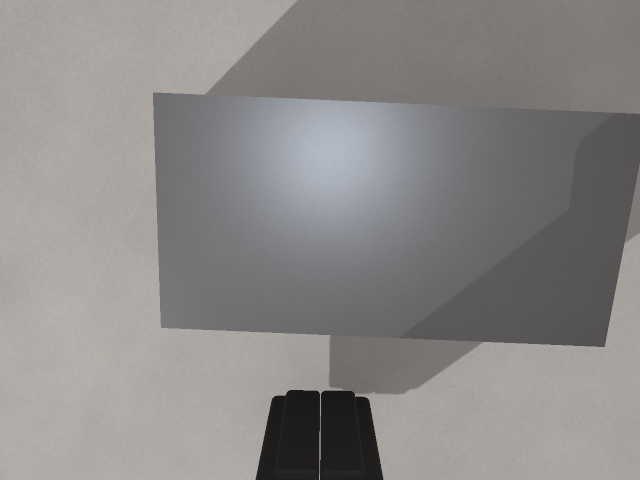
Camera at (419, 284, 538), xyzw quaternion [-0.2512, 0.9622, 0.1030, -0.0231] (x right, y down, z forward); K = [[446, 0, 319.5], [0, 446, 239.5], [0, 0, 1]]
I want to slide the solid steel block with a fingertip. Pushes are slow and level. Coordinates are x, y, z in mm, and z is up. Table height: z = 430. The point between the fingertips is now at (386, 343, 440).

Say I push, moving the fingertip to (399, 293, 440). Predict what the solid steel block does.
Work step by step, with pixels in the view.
The push goes from (320, 424) to (377, 225).
In the view, it goes mostly up.
The center of mass is at (382, 216).
The push's line passes through the center of mass.
Pushing up, through the center of mass, slides it with almost no turn.
Answer: It slides along with almost no turn.

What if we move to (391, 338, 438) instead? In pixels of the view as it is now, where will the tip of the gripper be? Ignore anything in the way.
(315, 397)

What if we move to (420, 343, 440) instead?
(194, 361)

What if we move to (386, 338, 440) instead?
(329, 409)

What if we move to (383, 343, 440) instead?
(333, 431)
